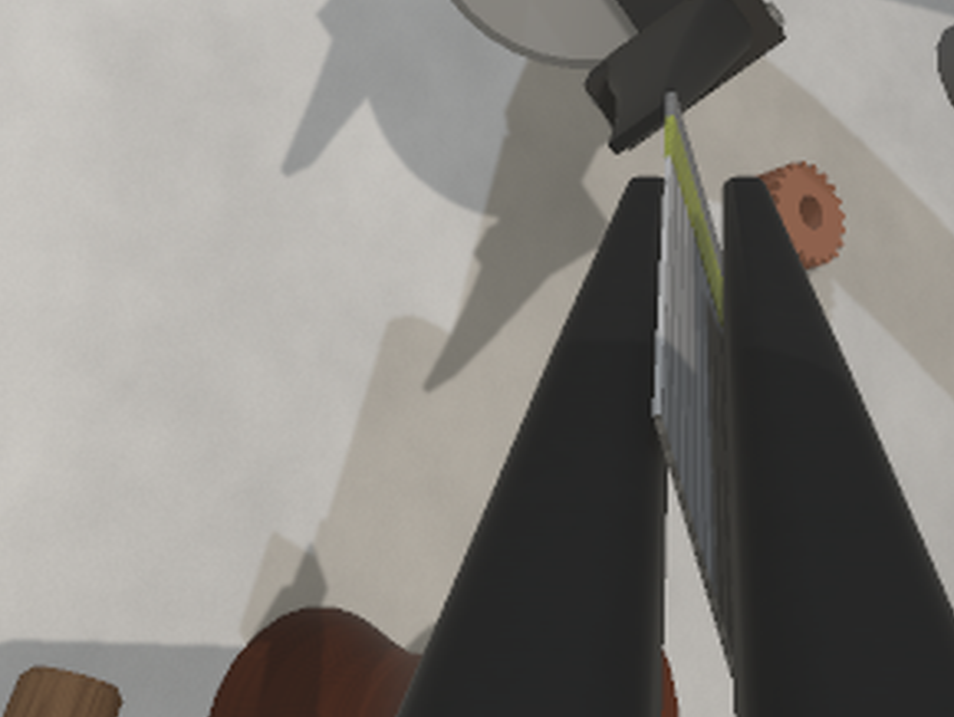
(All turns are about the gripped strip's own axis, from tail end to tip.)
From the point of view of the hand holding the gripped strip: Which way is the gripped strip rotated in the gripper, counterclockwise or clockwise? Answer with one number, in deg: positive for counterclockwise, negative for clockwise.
15.5
